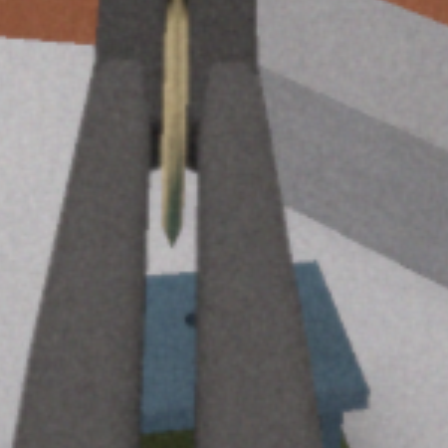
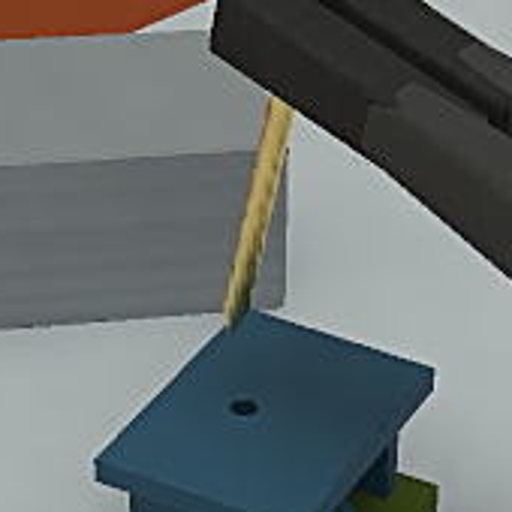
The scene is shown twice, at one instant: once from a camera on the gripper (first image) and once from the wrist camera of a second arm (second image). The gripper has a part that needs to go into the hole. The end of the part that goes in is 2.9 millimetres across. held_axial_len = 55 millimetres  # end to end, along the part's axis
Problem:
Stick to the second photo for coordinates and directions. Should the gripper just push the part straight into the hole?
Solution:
No. Tilt the part's top 9° to the left and 8° further from the camera, pivoting on its leading end. Shift the part 1.6 mm to the right and 3.4 mm further from the camera. Then push it straight in.
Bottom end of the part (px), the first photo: [172, 246]
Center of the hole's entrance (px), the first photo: [197, 318]
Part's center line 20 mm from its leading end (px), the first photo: [174, 139]
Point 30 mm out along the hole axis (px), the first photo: [205, 131]
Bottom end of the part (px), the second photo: [230, 334]
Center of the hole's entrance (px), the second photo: [244, 406]
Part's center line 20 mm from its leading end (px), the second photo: [260, 199]
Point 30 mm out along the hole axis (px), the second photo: [245, 186]
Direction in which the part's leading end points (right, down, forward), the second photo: [-0.25, 0.59, 0.77]
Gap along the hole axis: 12.5 mm
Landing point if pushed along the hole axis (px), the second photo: [230, 422]
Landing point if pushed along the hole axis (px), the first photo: [169, 321]

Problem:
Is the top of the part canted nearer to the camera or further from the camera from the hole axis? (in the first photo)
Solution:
Nearer

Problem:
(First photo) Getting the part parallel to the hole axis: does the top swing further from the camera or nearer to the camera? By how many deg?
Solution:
12° further
